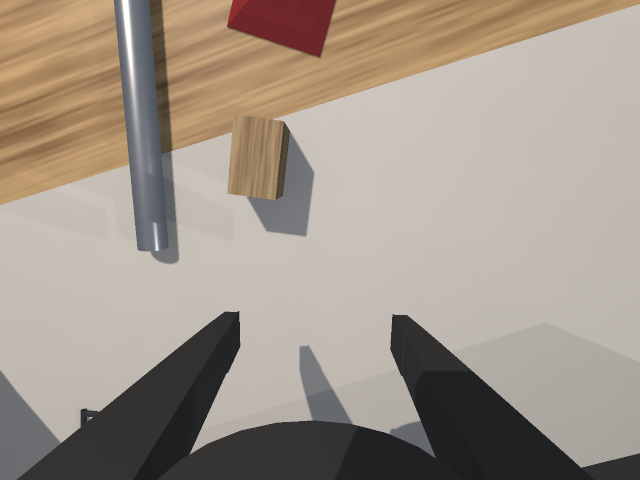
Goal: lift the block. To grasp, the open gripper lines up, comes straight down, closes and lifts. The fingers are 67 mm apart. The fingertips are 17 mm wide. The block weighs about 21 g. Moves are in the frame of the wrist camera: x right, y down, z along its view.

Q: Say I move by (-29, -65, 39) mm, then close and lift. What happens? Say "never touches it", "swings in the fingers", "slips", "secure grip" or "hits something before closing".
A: secure grip

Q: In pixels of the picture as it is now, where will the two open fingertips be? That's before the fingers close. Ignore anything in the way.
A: (204, 193) and (324, 195)

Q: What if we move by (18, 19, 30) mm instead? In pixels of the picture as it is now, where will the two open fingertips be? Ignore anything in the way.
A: (286, 350) and (412, 352)

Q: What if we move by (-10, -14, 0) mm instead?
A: (218, 297) and (369, 300)

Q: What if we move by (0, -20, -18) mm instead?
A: (228, 290) and (401, 293)

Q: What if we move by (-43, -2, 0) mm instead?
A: (141, 323) and (293, 326)

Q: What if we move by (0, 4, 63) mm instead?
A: (263, 309) and (370, 311)

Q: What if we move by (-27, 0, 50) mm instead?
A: (214, 306) and (327, 308)

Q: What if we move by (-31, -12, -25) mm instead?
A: (138, 313) and (320, 316)

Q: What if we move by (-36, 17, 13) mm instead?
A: (172, 357) and (311, 359)
